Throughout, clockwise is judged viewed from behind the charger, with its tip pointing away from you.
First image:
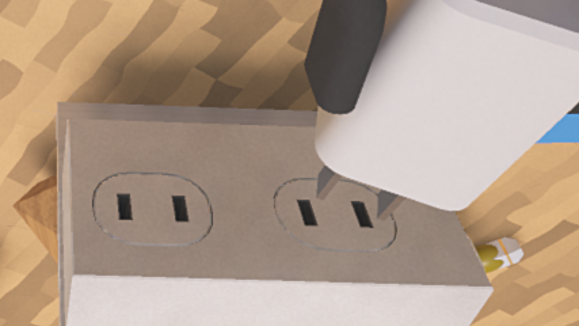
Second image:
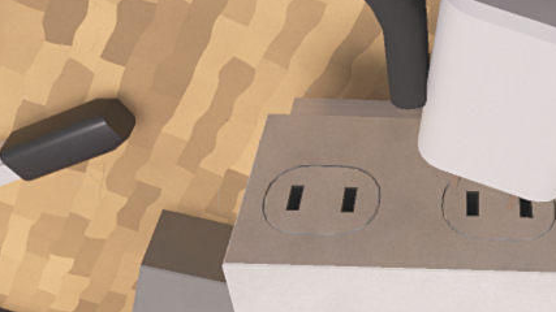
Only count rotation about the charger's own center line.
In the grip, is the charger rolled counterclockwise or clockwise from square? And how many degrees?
Clockwise, 17°
